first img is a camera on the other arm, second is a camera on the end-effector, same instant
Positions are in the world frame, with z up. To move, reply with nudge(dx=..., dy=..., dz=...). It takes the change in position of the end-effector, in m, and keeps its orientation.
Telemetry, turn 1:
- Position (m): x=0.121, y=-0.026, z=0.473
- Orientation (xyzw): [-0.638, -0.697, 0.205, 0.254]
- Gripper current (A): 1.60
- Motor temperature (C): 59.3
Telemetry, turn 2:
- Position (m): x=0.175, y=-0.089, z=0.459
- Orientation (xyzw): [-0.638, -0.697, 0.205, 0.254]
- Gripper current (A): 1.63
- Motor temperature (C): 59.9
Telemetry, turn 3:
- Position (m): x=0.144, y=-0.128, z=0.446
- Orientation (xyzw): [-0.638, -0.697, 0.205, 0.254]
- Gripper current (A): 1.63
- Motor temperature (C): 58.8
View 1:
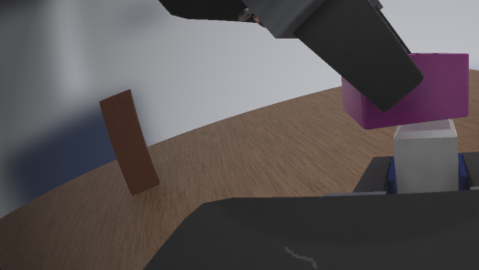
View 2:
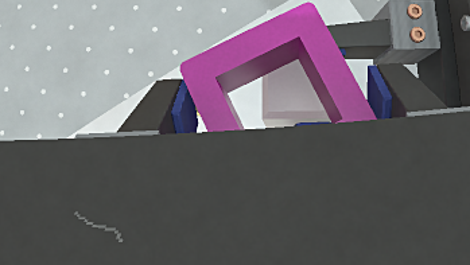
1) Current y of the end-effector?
-0.128 m
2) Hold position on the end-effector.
nudge(dx=0.000, dy=0.000, dz=0.000)
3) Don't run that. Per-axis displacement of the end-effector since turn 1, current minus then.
x=0.023, y=-0.102, z=-0.027
